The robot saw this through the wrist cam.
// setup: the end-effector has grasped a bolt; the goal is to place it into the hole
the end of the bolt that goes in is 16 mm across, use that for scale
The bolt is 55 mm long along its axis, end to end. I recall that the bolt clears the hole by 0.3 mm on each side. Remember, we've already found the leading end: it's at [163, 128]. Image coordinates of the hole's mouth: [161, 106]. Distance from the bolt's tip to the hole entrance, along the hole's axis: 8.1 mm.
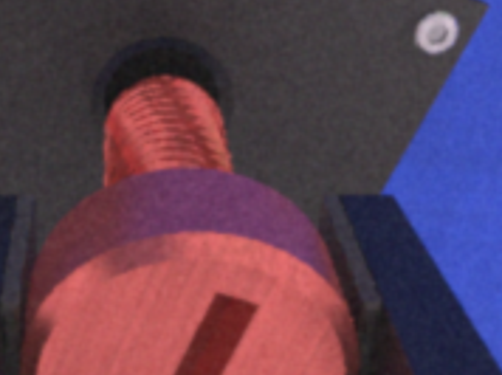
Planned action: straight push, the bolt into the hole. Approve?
Yes. It's lined up and straight, so guide it straight in.
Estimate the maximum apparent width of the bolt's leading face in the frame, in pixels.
106 px
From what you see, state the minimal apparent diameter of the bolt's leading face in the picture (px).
97 px
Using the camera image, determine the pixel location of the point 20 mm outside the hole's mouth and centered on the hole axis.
[168, 170]
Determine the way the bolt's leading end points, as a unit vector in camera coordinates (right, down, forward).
[0.00, -0.54, 0.84]
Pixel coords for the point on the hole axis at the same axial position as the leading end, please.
[164, 130]
